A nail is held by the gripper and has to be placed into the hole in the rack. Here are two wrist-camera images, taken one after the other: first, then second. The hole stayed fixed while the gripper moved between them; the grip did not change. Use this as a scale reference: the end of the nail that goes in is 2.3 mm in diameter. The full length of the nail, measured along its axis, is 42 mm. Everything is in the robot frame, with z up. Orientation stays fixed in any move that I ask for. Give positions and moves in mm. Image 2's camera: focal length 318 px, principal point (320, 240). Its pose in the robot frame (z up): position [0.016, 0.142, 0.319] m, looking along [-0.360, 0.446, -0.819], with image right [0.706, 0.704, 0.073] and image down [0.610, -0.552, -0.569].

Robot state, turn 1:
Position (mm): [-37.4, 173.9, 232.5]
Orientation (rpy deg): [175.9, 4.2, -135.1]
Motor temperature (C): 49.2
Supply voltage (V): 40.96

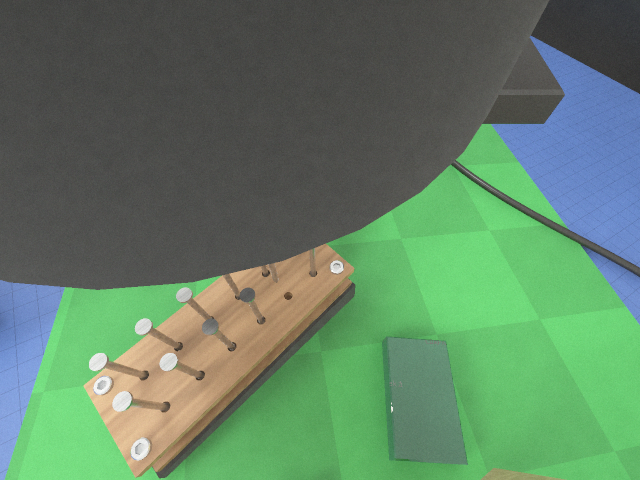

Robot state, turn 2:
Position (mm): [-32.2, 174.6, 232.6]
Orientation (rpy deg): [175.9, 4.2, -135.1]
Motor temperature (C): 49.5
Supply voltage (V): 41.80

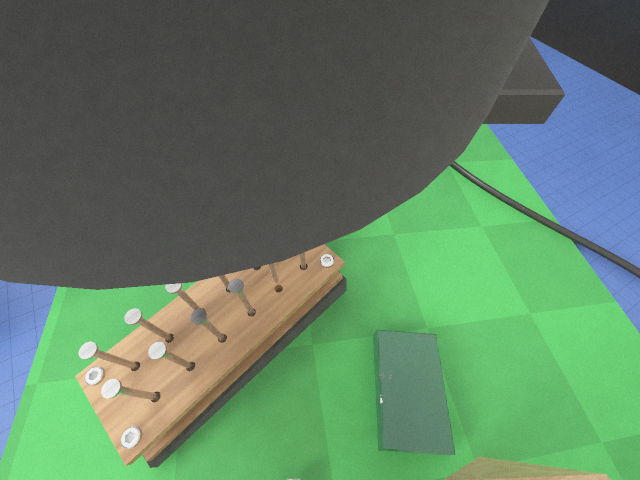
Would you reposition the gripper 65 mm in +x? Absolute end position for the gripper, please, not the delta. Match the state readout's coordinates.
[32.8, 174.6, 232.6]

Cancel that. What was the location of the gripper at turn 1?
[-37.4, 173.9, 232.5]

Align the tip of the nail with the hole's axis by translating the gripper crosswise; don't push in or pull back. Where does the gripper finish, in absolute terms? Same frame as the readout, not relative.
[-32.2, 174.6, 232.6]
